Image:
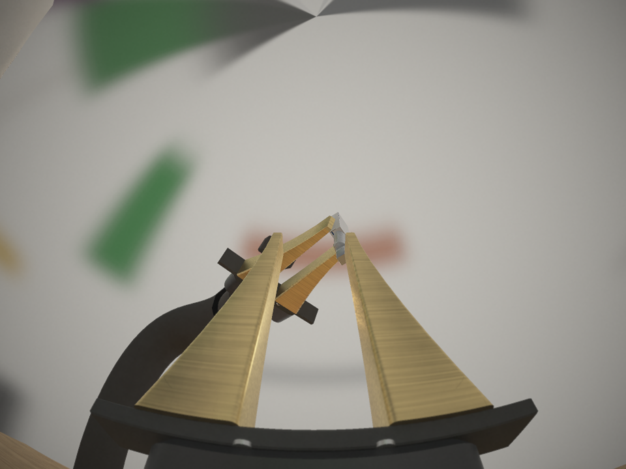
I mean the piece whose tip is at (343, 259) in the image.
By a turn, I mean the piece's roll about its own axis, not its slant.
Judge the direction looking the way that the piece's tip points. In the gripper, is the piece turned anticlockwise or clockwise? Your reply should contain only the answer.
Anticlockwise
